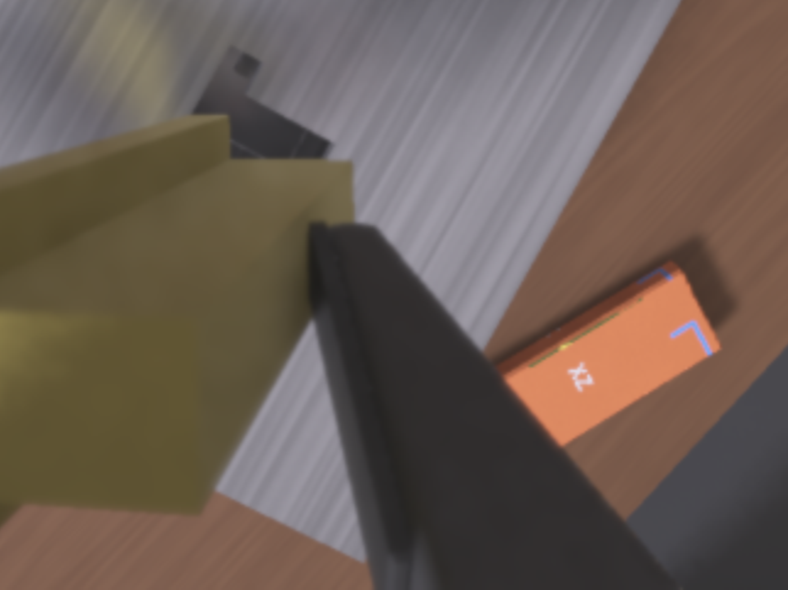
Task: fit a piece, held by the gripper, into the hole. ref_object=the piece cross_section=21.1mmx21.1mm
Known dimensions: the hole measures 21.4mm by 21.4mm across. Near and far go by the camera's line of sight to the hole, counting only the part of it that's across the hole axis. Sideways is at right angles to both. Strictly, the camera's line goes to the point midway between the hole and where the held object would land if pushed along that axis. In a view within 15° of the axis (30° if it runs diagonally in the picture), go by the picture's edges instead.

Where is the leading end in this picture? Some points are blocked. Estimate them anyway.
(270, 200)
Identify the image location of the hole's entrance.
(257, 141)
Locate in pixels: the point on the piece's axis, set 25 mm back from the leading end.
(227, 234)
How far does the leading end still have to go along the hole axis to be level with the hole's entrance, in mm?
27.1 mm
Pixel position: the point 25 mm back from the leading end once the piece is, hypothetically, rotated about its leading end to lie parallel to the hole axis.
(303, 283)
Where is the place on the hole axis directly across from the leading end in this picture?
(284, 204)
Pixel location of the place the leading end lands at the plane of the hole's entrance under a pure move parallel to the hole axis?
(244, 138)
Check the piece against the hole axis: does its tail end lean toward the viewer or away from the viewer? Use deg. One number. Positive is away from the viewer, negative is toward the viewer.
-18
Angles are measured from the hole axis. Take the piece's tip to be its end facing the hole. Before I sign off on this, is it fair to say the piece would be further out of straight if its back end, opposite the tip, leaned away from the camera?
No
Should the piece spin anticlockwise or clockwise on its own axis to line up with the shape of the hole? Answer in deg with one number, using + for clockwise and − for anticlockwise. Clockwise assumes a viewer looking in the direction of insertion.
+31
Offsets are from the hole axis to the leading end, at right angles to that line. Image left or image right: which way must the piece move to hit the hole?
Image right
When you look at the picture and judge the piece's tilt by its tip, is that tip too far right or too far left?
The tip is too far right.
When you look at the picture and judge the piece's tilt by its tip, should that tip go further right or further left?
The tip should go further left.
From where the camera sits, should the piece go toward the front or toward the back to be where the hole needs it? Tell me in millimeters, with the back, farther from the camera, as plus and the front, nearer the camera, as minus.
+1.2 mm
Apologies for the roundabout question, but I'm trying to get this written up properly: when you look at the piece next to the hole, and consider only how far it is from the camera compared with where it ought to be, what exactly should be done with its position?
Move it farther from the camera
